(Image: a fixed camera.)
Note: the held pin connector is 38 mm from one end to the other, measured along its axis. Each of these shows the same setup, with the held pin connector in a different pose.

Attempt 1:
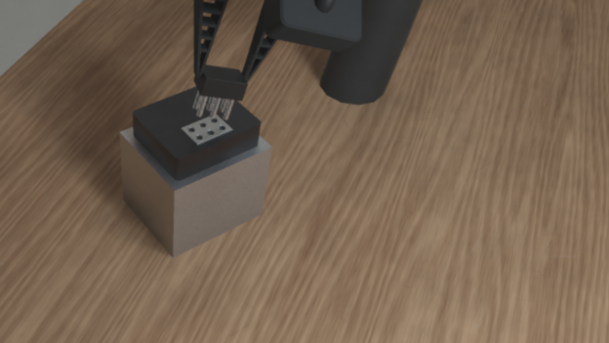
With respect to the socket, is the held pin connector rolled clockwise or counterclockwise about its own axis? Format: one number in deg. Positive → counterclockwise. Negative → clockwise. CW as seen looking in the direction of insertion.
-21
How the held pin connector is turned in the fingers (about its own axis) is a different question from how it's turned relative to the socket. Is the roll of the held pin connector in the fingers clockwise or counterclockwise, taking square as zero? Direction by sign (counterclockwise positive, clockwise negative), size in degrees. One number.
-3
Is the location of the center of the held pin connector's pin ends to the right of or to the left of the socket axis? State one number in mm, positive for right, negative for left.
2.1
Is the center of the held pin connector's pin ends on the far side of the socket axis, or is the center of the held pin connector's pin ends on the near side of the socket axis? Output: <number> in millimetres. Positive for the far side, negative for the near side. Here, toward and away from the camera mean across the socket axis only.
2.4
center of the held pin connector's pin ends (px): (210, 113)

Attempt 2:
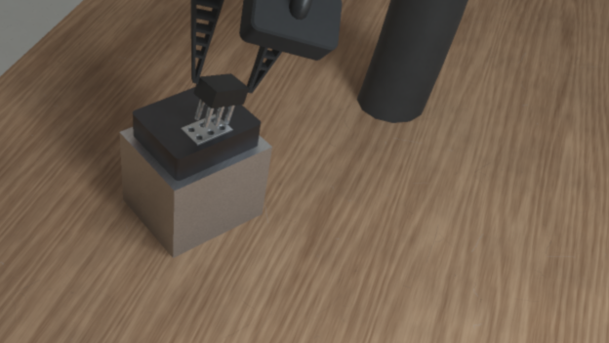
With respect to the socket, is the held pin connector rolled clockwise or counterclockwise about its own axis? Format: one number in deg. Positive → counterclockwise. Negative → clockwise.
1
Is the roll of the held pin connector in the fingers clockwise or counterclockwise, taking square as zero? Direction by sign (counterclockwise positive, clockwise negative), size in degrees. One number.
29
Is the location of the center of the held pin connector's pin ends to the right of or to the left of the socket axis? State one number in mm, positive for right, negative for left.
3.8
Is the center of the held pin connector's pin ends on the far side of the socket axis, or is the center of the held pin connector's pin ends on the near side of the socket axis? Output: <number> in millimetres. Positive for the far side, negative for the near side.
5.4
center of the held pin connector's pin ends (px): (211, 120)

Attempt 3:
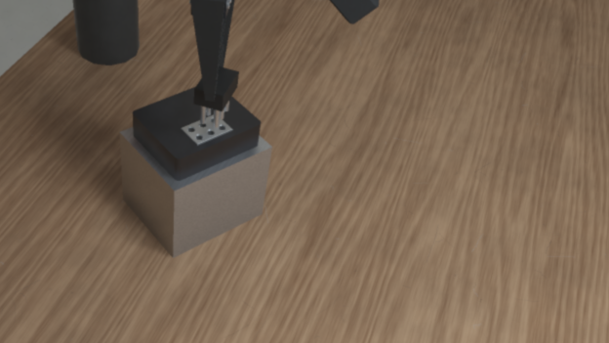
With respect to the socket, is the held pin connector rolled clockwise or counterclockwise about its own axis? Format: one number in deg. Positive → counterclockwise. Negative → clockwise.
33
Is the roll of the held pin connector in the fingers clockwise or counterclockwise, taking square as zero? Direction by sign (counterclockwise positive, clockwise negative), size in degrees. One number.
-12
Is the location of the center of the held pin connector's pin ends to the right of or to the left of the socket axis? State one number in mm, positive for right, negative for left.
5.9
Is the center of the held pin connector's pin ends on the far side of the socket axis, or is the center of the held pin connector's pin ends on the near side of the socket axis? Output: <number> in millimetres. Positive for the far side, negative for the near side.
4.4
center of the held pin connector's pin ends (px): (214, 115)

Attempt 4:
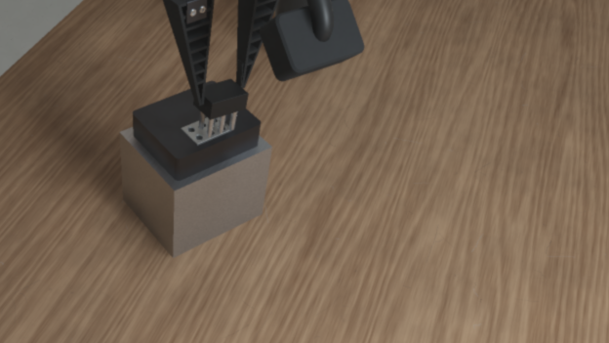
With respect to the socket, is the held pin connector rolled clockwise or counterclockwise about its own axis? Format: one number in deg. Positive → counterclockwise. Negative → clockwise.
-1
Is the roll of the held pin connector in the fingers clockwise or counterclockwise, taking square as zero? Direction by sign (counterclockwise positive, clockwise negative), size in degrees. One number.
-1
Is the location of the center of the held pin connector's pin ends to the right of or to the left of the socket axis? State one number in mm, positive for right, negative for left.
8.1
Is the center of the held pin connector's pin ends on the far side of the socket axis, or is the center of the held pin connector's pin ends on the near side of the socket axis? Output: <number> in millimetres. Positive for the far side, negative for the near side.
-1.0
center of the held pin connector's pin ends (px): (216, 128)
